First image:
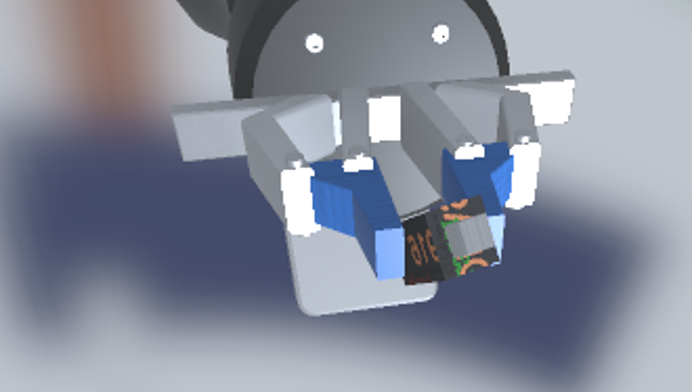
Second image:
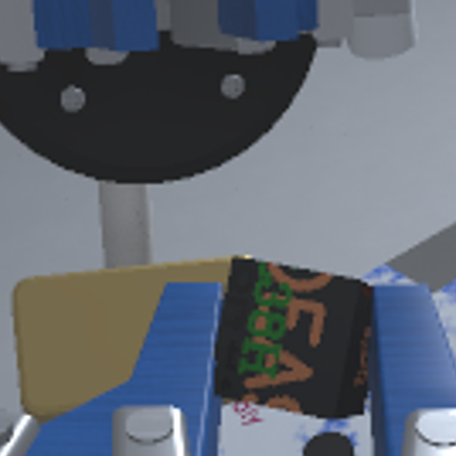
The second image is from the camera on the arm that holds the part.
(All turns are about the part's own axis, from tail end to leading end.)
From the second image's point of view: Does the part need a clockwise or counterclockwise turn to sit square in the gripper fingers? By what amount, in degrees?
Counterclockwise, 10.8°
